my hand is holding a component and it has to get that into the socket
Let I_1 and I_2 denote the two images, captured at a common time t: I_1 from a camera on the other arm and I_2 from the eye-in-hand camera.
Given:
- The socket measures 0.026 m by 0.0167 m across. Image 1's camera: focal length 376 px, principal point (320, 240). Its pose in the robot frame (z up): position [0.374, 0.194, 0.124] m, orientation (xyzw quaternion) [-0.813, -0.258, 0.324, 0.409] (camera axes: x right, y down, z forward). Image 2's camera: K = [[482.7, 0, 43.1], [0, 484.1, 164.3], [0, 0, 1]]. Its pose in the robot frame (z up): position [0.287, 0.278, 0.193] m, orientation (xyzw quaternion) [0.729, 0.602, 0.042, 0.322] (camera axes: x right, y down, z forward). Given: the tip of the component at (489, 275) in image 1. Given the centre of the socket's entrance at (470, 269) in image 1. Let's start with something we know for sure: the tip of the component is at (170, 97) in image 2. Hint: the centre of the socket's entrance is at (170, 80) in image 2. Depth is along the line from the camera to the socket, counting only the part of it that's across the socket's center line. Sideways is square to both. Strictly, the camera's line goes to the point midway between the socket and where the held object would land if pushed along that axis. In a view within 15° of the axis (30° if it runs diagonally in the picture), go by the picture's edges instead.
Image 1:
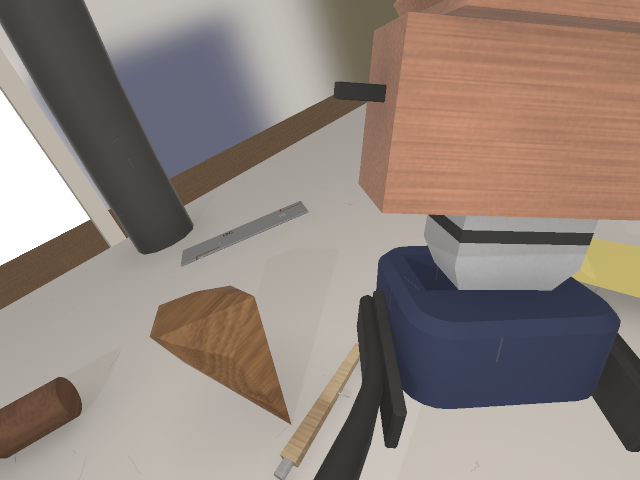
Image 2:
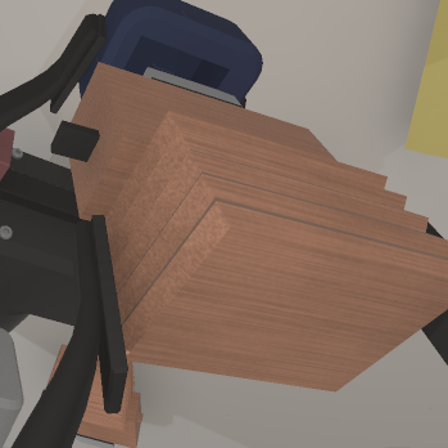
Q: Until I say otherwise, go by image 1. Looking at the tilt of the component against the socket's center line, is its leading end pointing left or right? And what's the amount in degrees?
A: left, 2 degrees

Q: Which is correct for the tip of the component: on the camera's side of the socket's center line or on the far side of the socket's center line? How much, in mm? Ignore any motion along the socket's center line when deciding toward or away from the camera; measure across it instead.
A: camera's side, 2.5 mm

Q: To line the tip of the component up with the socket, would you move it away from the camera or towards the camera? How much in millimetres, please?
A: away, 2.5 mm

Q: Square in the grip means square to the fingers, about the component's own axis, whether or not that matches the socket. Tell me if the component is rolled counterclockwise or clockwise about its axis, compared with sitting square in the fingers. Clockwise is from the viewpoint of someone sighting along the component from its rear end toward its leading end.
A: clockwise

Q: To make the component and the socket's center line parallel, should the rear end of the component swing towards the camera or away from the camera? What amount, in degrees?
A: towards, 2 degrees

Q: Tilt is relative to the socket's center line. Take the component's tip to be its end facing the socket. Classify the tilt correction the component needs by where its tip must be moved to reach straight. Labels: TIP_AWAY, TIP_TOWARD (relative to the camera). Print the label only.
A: TIP_AWAY

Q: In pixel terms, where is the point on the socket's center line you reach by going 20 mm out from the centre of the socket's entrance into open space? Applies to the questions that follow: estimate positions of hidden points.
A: (486, 182)

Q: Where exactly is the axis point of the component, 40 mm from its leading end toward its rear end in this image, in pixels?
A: (543, 70)

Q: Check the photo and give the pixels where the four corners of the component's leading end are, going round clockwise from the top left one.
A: (434, 262), (515, 263), (551, 290), (458, 289)

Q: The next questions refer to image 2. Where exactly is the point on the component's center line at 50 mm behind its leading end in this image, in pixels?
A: (242, 231)

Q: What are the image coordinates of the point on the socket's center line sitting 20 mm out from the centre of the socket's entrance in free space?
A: (188, 120)

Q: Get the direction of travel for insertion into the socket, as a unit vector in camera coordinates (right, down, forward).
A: [-0.01, -0.60, 0.80]

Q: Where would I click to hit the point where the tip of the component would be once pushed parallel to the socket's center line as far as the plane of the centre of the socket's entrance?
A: (169, 96)

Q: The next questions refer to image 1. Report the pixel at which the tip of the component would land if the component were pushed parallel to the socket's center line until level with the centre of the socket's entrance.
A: (489, 278)

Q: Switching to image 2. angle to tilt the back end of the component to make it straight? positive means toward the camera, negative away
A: +2°

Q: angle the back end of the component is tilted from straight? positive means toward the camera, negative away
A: -2°

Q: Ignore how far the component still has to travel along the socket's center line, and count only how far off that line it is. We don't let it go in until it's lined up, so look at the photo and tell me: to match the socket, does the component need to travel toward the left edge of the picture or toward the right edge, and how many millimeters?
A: Toward the right edge, 1.9 mm

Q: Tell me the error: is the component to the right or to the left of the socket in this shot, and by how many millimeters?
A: To the left, 1.9 millimeters
